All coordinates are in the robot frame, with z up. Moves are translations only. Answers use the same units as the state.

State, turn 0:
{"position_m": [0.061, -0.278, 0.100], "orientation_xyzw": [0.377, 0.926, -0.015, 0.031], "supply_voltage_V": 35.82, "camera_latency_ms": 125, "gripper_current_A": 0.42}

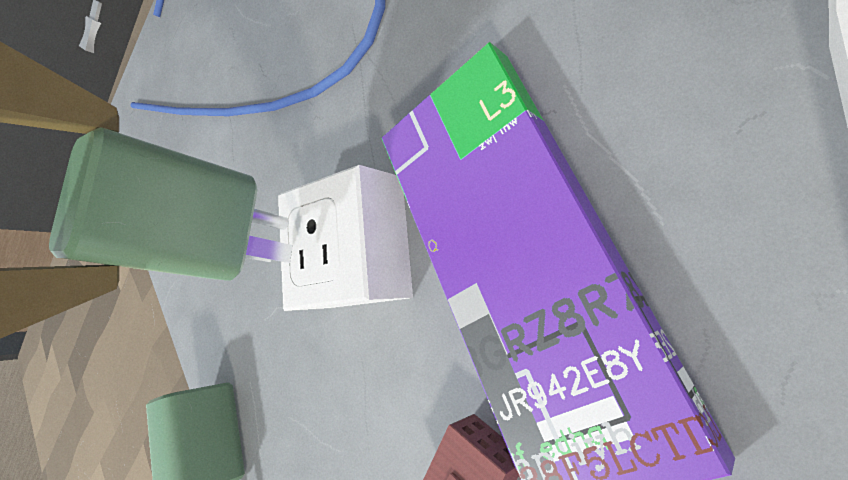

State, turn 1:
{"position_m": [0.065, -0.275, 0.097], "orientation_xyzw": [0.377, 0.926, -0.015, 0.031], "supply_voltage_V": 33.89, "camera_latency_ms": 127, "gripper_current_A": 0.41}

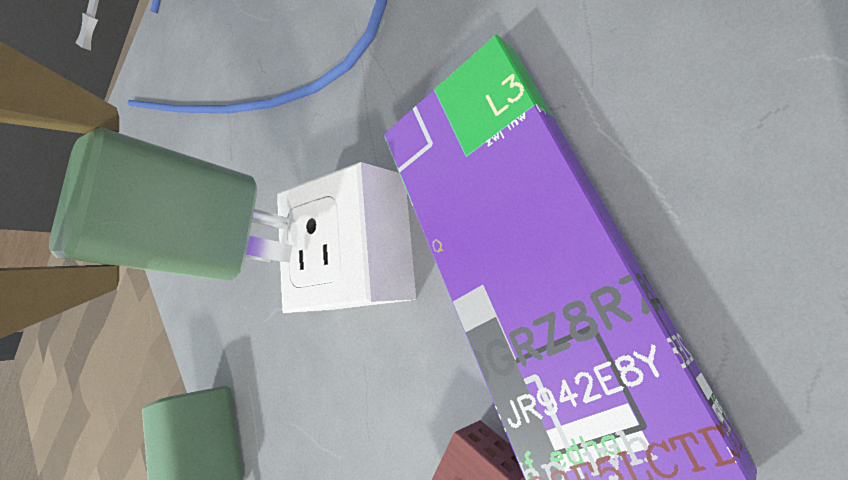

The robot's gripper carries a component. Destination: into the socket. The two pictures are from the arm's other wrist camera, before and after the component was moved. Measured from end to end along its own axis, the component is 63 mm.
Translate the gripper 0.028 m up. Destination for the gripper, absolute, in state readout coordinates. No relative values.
[0.065, -0.275, 0.125]
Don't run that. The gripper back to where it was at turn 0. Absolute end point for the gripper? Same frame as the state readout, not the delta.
[0.061, -0.278, 0.100]
